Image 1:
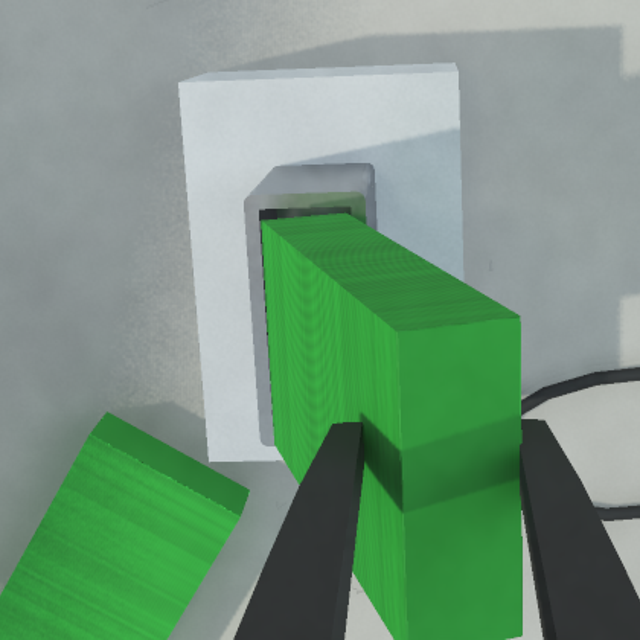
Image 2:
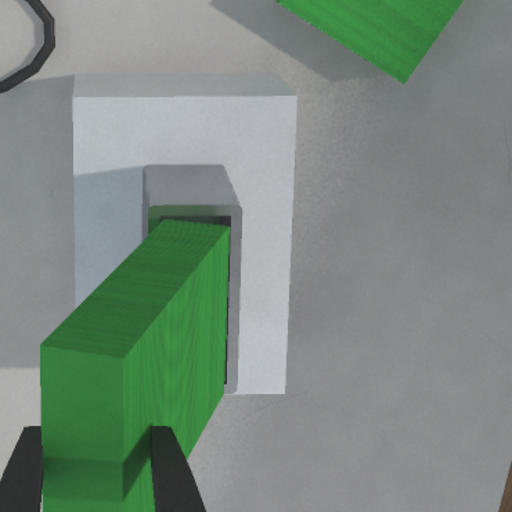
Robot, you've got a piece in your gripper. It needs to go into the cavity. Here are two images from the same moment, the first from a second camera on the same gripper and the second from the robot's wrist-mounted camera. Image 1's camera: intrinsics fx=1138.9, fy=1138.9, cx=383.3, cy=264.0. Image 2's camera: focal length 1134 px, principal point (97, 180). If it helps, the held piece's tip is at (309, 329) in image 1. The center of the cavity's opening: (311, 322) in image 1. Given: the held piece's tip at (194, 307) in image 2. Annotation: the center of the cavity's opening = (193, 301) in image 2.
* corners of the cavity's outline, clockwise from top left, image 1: (258, 209), (350, 206), (361, 431), (273, 433)
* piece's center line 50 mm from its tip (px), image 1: (405, 431)
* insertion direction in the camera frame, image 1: [0.04, -0.23, 0.97]
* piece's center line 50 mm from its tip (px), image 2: (121, 407)
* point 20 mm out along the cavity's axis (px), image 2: (201, 338)
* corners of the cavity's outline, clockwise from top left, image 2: (159, 215), (231, 215), (226, 384), (158, 384)
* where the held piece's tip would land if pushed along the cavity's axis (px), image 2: (193, 301)
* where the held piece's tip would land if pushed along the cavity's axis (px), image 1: (311, 323)
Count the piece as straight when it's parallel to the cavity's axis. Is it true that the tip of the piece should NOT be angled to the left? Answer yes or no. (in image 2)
no
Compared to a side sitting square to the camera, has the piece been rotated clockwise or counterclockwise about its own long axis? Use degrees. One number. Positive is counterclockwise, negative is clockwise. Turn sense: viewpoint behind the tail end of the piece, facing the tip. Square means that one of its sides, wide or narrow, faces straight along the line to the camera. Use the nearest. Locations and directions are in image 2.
32
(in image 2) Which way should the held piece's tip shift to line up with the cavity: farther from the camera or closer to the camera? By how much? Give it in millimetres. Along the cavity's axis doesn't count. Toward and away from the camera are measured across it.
farther, 0.2 mm
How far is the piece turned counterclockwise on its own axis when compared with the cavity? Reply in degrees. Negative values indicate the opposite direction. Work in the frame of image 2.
0
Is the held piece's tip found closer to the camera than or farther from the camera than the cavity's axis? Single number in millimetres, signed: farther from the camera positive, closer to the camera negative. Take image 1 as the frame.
0.2
